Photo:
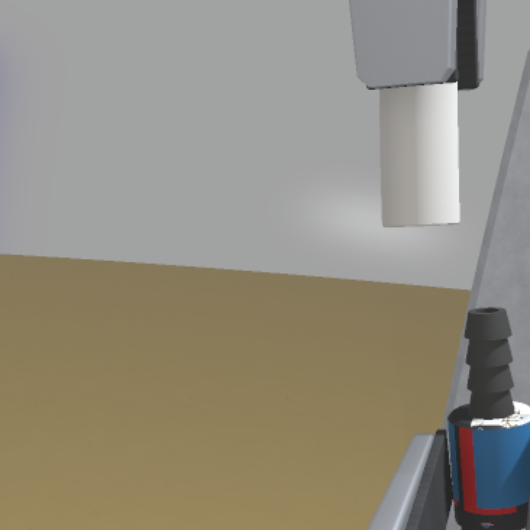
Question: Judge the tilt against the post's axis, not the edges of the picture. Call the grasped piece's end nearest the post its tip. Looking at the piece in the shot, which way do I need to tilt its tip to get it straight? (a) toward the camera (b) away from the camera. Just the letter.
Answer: b
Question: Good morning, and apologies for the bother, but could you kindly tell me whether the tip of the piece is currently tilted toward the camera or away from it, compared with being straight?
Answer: Toward
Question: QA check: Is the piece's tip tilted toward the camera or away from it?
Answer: The tip is tilted 2° toward the camera.
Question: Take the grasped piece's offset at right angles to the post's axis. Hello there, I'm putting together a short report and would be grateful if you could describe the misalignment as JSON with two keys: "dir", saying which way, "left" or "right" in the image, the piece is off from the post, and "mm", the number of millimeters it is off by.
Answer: {"dir": "left", "mm": 11}
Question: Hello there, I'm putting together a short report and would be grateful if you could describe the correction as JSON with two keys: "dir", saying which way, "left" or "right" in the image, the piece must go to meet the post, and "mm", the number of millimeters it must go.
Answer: {"dir": "right", "mm": 11}
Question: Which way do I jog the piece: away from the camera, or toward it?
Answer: away
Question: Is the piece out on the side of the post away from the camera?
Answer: No
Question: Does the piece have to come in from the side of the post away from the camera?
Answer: No
